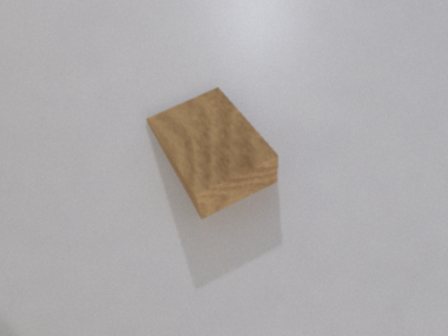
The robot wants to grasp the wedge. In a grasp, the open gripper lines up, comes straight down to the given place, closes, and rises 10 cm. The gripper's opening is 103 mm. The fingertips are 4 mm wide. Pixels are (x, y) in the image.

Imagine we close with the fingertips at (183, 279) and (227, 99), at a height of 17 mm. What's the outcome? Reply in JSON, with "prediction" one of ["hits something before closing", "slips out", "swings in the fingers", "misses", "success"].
{"prediction": "slips out"}
